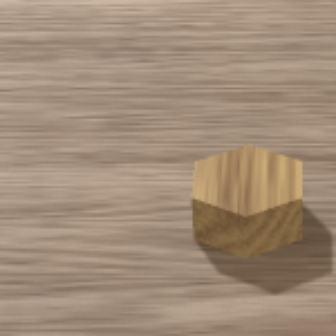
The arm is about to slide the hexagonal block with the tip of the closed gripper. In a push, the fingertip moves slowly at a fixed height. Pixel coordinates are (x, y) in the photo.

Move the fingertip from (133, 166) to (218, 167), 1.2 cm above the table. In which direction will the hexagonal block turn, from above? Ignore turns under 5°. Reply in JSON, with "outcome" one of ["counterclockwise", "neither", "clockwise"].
{"outcome": "clockwise"}
